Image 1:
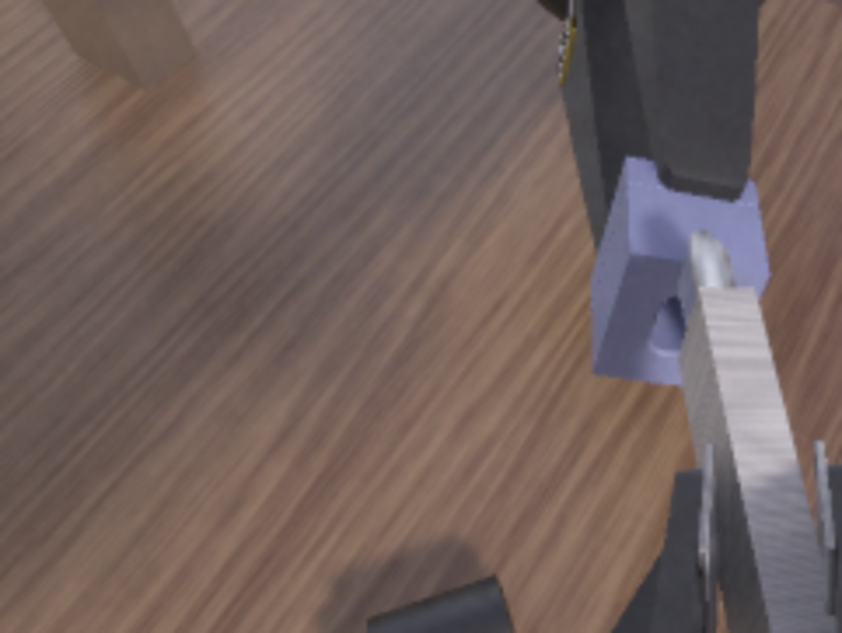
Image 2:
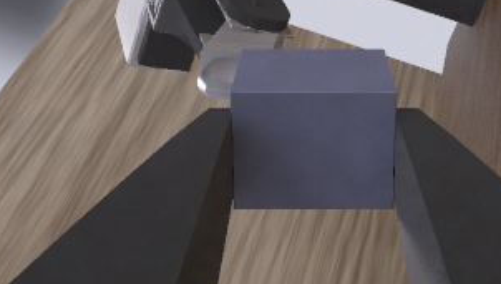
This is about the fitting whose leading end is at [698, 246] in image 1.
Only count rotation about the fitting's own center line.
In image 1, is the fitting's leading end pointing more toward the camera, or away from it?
away
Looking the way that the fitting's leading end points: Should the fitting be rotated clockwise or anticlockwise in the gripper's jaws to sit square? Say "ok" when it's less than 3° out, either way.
anticlockwise
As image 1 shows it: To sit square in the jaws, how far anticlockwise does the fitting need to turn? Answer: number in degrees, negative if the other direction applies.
15
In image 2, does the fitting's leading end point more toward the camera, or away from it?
toward
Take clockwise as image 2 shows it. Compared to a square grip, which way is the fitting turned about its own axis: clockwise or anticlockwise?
anticlockwise
